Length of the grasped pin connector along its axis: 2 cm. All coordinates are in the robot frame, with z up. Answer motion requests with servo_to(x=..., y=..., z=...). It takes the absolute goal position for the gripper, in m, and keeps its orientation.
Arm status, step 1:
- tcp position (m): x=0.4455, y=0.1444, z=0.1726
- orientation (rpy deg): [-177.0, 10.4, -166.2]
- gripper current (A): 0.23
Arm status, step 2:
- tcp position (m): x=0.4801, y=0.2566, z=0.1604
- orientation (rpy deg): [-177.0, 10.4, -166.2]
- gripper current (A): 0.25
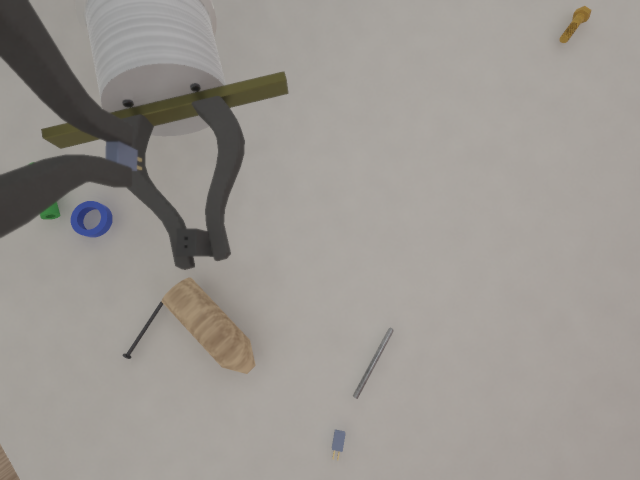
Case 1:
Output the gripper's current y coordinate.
0.2566
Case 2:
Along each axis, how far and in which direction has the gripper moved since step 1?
x=0.0346, y=0.1122, z=-0.0122
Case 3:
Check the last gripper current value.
0.25 A
